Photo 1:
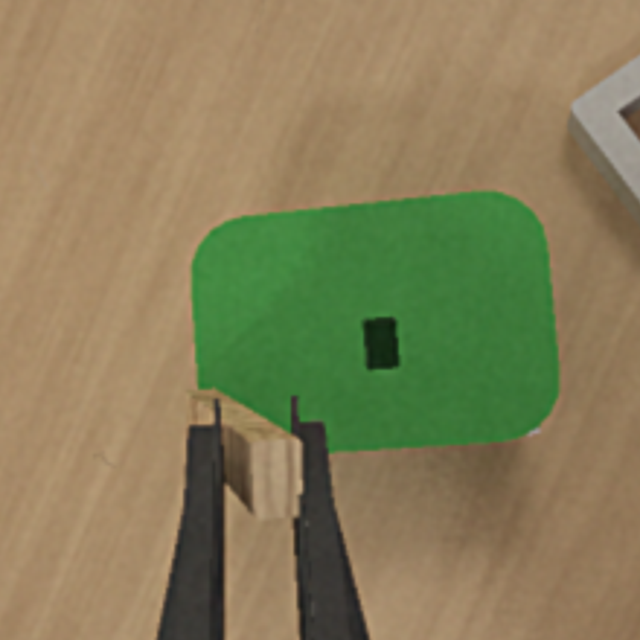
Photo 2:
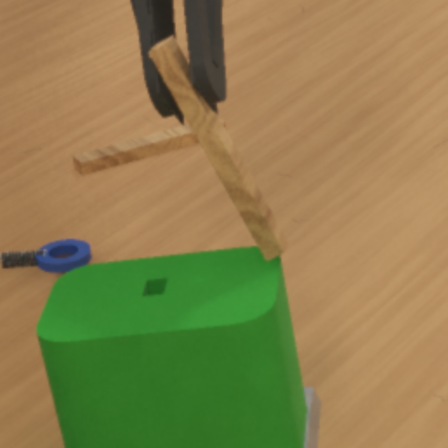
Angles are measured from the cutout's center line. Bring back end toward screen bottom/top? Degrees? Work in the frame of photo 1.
Toward screen top, 6°
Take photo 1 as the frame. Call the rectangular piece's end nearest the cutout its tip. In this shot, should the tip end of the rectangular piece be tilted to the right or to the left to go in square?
It should be tilted to the right.
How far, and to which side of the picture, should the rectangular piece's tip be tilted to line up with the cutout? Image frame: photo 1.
21° to the right
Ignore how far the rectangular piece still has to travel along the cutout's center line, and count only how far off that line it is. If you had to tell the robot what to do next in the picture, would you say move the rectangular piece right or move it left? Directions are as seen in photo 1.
I'd say move it right.
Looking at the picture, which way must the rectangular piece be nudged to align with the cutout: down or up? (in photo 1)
Up
